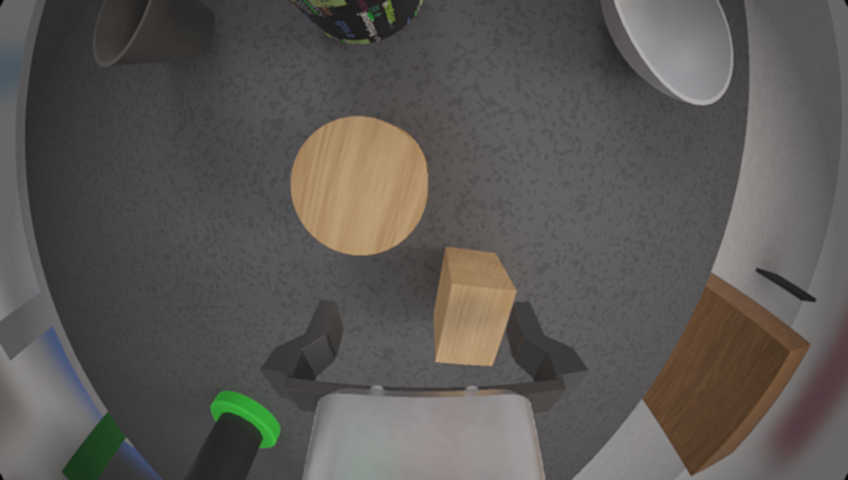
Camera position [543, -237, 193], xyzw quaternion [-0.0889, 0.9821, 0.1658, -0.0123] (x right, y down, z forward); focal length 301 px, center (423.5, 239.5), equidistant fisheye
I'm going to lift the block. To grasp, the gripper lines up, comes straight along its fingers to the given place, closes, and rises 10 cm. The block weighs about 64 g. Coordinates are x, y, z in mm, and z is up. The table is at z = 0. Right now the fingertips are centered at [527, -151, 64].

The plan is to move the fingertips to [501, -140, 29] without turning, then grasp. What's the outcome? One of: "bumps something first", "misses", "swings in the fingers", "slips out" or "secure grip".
secure grip

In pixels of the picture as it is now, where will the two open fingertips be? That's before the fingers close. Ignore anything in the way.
[393, 306] and [528, 304]

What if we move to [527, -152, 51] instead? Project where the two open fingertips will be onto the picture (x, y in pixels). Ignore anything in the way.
[345, 301] and [504, 301]

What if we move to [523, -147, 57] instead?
[350, 315] and [511, 315]
